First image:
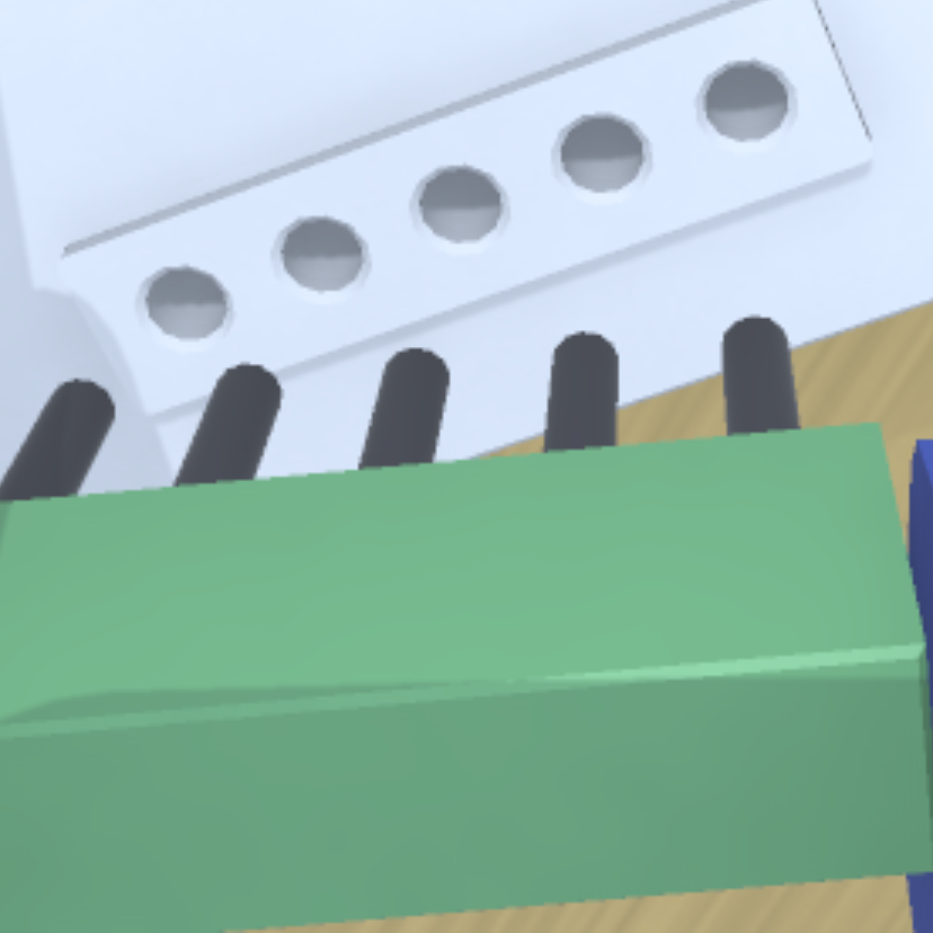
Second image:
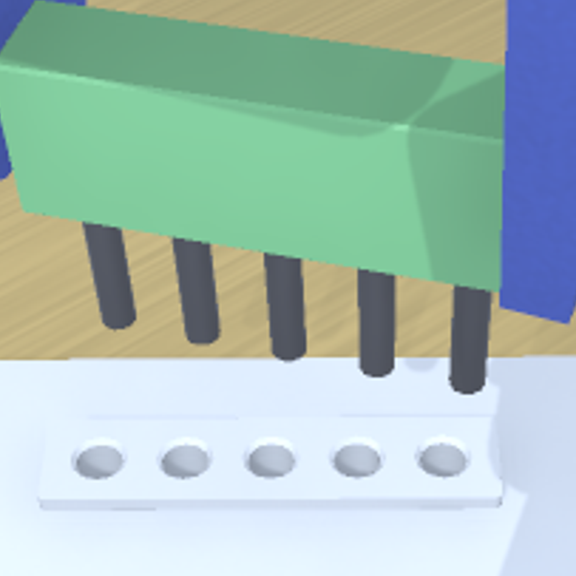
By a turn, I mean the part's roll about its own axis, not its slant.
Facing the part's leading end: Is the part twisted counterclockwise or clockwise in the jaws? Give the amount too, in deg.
6° clockwise
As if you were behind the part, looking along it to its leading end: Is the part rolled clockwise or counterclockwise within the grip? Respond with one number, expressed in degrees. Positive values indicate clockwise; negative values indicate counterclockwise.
-6
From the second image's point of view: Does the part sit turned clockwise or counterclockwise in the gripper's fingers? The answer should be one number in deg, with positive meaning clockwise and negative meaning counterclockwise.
-6
